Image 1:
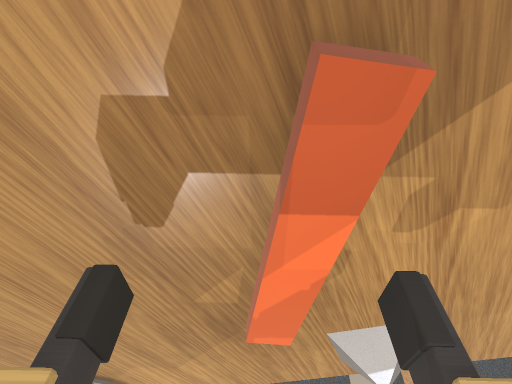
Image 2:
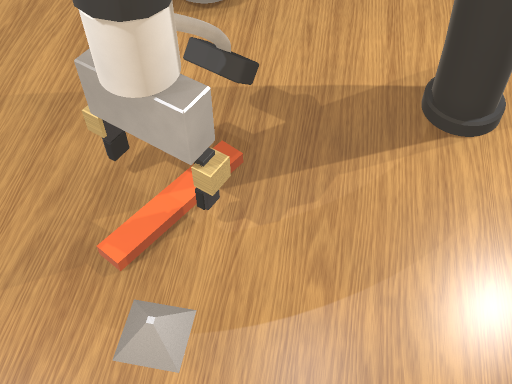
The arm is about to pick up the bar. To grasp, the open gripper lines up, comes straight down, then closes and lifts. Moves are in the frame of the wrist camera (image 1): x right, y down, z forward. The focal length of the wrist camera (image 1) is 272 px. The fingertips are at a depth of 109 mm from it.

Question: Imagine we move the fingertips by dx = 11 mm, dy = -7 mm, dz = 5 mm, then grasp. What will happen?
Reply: The fingers miss it, and close on air.

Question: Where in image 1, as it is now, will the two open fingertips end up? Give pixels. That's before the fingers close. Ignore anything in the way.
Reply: [160, 260] and [406, 265]
